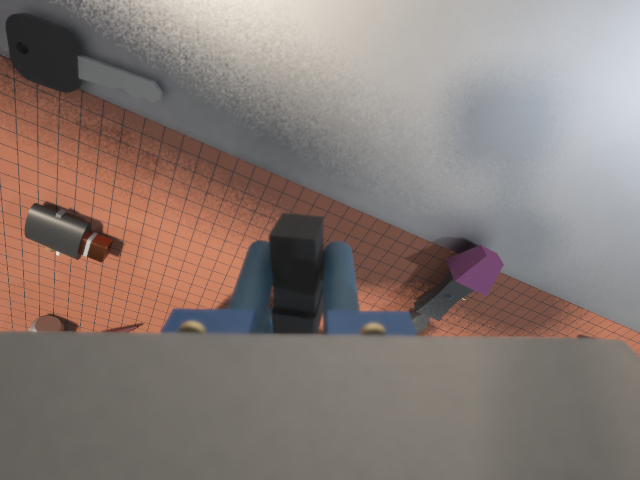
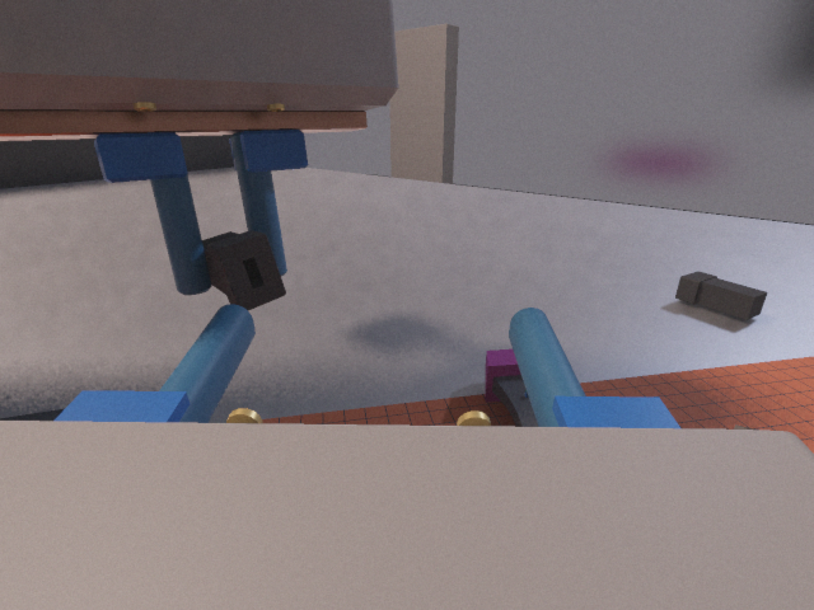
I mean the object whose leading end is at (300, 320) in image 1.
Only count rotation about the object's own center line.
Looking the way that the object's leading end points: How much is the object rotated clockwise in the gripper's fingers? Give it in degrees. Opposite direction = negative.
+10
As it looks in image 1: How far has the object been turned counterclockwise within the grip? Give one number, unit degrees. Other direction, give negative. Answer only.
-10
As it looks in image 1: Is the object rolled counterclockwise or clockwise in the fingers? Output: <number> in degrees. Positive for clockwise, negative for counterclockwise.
+10
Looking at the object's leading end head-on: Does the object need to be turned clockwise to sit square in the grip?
yes
